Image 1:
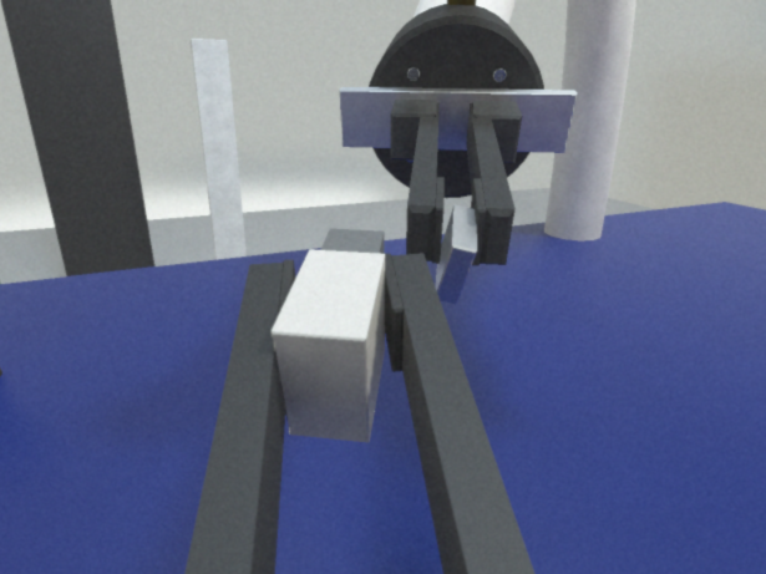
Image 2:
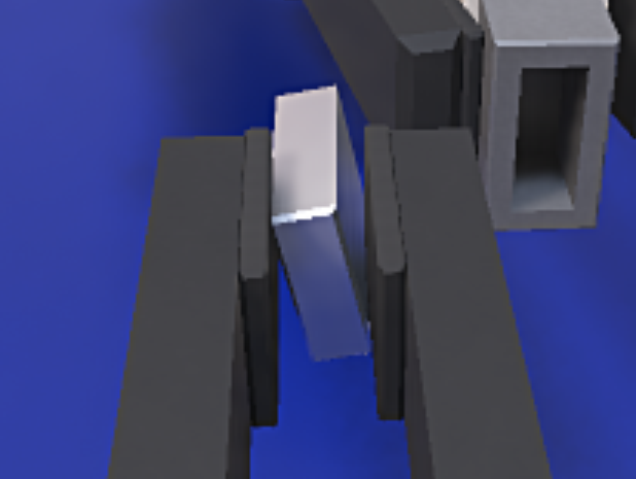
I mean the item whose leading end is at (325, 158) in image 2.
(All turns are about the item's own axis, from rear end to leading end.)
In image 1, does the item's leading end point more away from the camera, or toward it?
toward
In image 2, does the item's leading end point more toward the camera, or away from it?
away
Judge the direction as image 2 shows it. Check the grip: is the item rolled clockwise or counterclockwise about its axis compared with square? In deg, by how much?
counterclockwise, 11°
